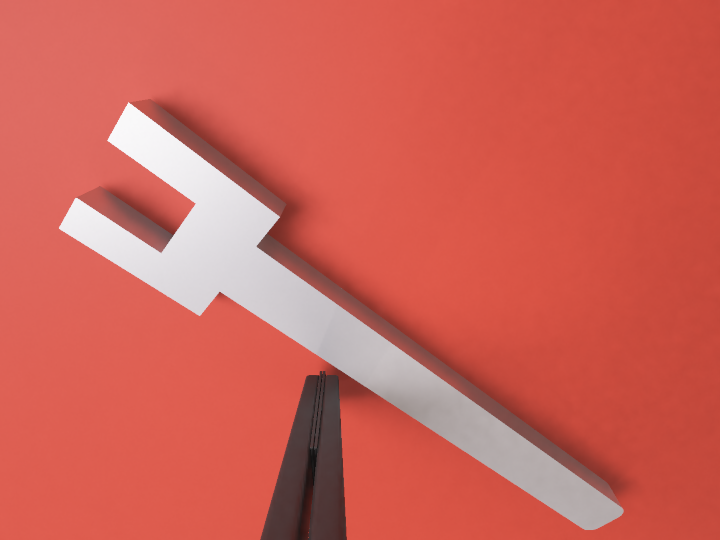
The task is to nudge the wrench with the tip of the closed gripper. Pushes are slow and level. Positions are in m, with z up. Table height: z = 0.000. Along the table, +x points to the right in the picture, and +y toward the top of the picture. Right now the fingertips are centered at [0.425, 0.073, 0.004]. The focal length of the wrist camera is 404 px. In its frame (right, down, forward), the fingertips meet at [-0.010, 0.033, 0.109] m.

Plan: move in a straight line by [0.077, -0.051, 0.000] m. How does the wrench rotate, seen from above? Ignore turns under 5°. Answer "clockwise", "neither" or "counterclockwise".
neither

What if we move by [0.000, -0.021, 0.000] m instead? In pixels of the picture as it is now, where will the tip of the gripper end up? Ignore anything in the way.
[326, 446]

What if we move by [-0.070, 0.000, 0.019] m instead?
[7, 452]

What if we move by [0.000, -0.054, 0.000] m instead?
[329, 515]

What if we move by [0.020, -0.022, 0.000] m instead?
[395, 446]
